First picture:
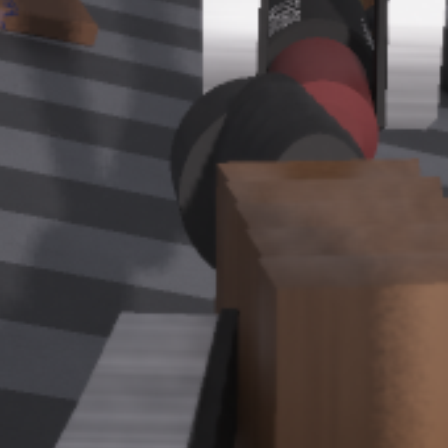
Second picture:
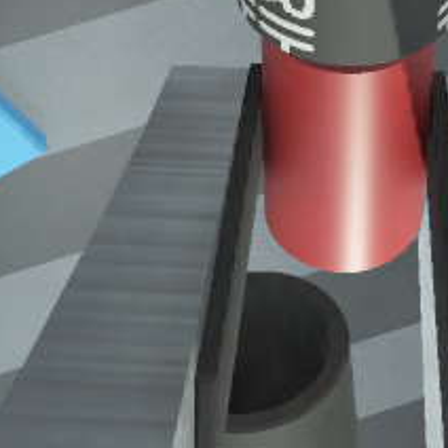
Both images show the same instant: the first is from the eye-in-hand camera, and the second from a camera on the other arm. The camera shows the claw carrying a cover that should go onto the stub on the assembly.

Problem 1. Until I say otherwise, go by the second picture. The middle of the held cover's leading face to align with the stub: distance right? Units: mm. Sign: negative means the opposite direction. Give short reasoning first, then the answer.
Leading end at (249, 344), stub at (342, 220)
Gap along the axis ≈ 13.9 mm
Pushed straight on, it lands at (247, 237)
Its miss has a component of 95.6 px left
Scale that way ≈ 12.18 px/mm
Offset = 95.6 / 12.18 = 7.8 mm
So: 7.8

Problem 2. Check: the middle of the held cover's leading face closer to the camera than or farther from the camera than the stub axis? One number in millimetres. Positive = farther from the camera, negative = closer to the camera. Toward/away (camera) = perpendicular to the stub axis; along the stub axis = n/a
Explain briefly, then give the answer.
The second picture: leading end at (249, 344), stub at (342, 220)
The first picture: leading end at (253, 159), stub at (322, 141)
Let g be the gap along the axis, d the offset away from the second picture's camera, and s the offset to the right in the second picture
s ≈ -7.8 mm
In the second picture it looks 10.3 mm out along the axis: 0.63 g - 0.78 d - 0.04 s = 10.3
In the first picture it looks 1.0 mm out along the axis: 0.29 g + 0.94 d + 0.19 s = 1.0
Solving: g = 13.8 mm, d = -1.6 mm
So: -1.6

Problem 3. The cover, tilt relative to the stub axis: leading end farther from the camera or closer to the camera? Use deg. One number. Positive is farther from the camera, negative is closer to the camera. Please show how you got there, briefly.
Leading end at (249, 344)
10 mm back along its center line: (260, 429)
If it were straight, that would be at (251, 414)
The difference has a component of 15.8 px closer to the camera
At about 10.68 px/mm, that's 15.8 / 10.68 = 1.5 mm
Its back end leans asin(1.5 / 10) = 9° that way, so its leading end points farther from the camera
So: 9
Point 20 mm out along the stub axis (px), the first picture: (328, 199)
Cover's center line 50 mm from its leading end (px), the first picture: (312, 264)
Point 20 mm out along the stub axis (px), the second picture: (338, 370)
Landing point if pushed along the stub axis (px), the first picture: (254, 122)

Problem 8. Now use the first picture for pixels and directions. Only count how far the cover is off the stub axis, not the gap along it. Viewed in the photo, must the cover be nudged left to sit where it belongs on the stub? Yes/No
No

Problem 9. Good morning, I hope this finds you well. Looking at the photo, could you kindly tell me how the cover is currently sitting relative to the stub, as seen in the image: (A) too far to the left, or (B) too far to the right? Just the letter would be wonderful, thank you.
A
